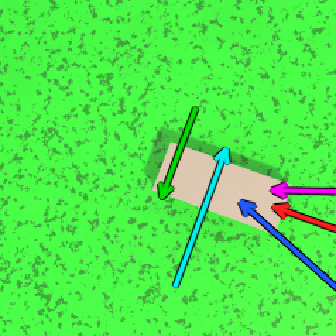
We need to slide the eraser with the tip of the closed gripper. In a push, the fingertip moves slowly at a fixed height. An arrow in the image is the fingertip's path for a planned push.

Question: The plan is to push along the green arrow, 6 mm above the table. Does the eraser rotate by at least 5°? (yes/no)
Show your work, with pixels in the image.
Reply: The push goes from [195, 108] to [161, 196].
In the image, it goes mostly down.
The center of mass is at [223, 188].
The push's line passes left of the center of mass.
Pushing down, left of the center of mass, turns it counterclockwise.
Answer: yes
